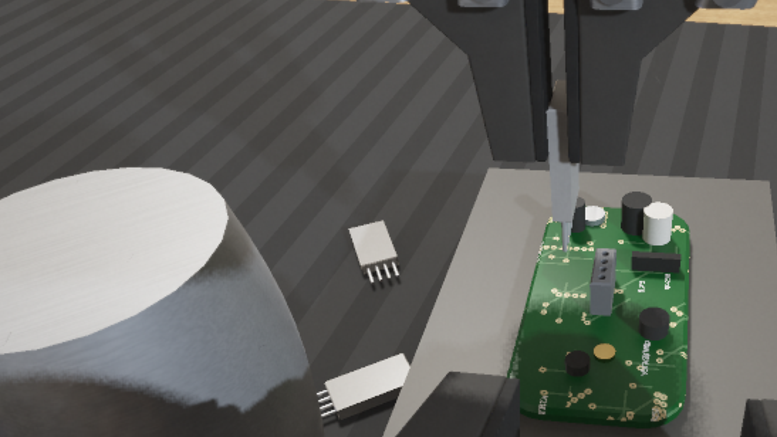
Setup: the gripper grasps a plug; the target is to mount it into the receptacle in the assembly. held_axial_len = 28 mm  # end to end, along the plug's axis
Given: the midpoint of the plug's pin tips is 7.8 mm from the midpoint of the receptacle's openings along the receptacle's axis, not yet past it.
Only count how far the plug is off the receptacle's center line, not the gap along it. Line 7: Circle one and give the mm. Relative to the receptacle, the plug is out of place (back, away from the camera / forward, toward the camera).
Forward, toward the camera, 1.5 mm
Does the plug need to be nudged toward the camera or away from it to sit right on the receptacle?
Away from it
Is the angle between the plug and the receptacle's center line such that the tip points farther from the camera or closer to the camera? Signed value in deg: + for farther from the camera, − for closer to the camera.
0
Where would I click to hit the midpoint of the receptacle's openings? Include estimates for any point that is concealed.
(603, 265)
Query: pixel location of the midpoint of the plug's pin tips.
(567, 238)
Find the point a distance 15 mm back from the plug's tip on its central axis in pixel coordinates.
(564, 168)
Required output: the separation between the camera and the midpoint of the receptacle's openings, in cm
14.3 cm
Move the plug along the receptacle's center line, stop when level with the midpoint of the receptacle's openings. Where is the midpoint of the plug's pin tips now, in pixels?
(568, 270)
